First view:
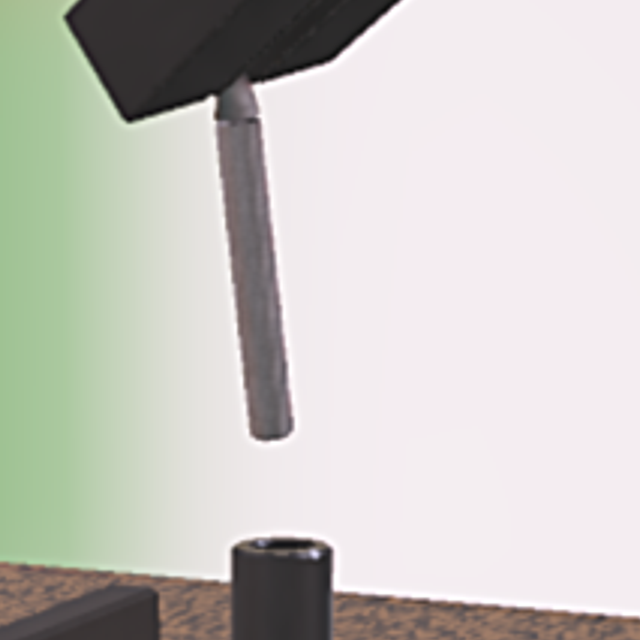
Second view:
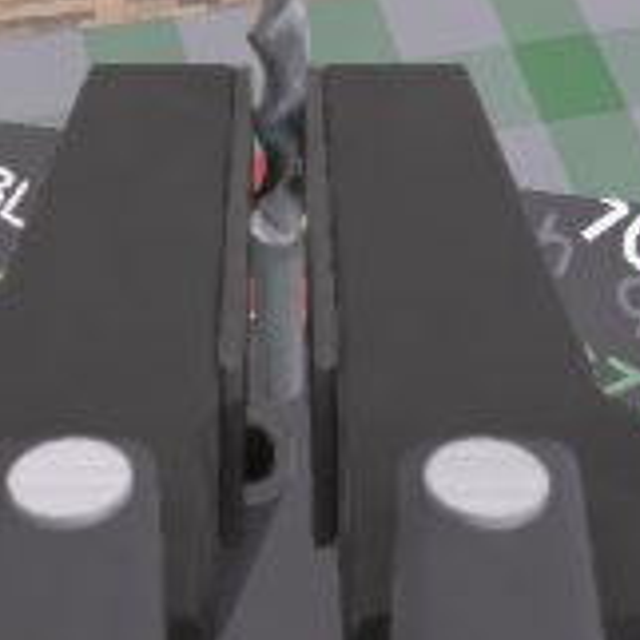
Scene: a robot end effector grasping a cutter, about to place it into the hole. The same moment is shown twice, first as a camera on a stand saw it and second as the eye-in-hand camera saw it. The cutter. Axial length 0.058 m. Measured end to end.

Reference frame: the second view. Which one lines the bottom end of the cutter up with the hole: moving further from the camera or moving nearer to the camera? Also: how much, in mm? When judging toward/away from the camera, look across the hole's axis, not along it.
nearer, 2.3 mm
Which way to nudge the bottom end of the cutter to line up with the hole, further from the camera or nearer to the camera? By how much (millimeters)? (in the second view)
nearer, 2.3 mm
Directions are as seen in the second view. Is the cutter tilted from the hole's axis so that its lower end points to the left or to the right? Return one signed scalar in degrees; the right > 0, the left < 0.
9
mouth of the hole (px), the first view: (281, 544)
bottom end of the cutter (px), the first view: (272, 436)
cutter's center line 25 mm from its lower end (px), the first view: (238, 129)
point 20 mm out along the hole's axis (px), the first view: (281, 296)
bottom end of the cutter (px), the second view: (277, 383)
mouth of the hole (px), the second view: (246, 450)
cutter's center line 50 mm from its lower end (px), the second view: (277, 4)
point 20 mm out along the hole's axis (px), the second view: (286, 341)
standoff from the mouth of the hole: 8.5 mm
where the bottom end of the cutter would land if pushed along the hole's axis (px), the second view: (261, 427)
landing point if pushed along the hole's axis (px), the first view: (272, 539)
